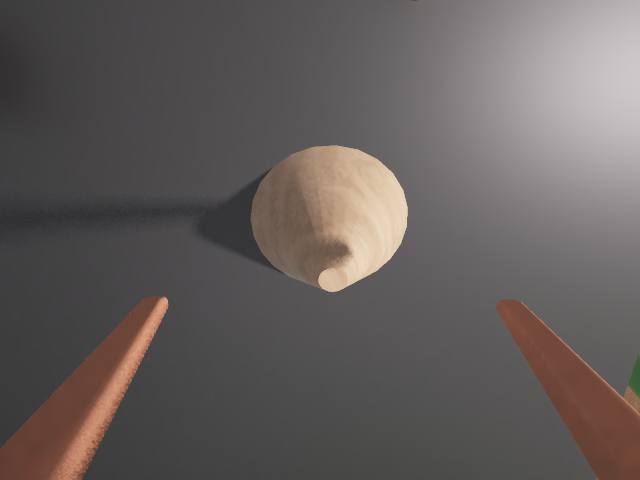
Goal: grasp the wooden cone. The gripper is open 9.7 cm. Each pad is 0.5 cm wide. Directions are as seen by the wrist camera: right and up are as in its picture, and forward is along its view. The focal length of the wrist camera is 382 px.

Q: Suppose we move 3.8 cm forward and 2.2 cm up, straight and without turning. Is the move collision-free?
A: Yes
